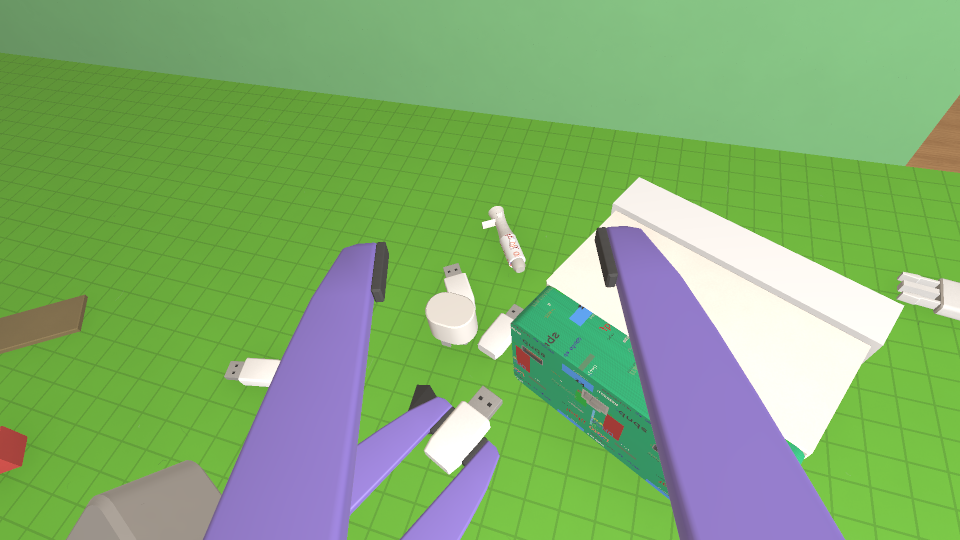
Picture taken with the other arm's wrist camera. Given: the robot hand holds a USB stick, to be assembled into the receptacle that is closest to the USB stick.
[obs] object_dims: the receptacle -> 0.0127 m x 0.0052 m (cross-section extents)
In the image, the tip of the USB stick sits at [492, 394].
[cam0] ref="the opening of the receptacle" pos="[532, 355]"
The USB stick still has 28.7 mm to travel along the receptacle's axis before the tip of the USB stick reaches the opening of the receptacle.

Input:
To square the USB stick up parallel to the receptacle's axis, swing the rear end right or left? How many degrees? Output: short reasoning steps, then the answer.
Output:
Leading end at [492, 394]
30 mm back along its center line: [451, 444]
If it were straight, that would be at [448, 441]
The difference has a component of 3.7 px right
At about 2.25 px/mm, that's 3.7 / 2.25 = 1.6 mm
Its rear end leans asin(1.6 / 30) = 3° that way, so its leading end points left
Final answer: Left, 3°

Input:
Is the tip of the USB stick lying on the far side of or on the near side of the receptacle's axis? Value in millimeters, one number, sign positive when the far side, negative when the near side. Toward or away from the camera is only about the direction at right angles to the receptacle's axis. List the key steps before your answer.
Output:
Leading end at [492, 394], receptacle at [532, 355]
Gap along the axis ≈ 28.7 mm
Pushed straight in, it lands at [531, 352]
Its miss has a component of 1.1 px to the near side
Scale that way ≈ 0.71 px/mm
Offset = 1.1 / 0.71 = 1.5 mm
Final answer: -1.5

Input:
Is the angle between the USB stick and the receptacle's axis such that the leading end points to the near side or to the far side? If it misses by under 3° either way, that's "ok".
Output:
ok

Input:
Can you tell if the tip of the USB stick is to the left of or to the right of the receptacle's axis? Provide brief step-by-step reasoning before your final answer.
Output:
Leading end at [492, 394], receptacle at [532, 355]
Gap along the axis ≈ 28.7 mm
Pushed straight in, it lands at [531, 352]
Its miss has a component of 2.2 px left
Scale that way ≈ 2.03 px/mm
Offset = 2.2 / 2.03 = 1.1 mm
Final answer: Left

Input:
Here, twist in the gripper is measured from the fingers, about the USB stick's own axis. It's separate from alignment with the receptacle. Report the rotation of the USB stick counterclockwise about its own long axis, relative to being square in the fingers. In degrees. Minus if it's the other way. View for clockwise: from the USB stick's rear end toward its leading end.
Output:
9

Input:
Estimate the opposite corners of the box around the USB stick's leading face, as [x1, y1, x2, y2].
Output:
[482, 385, 503, 403]

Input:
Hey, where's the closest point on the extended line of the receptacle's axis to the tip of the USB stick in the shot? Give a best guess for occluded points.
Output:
[493, 396]
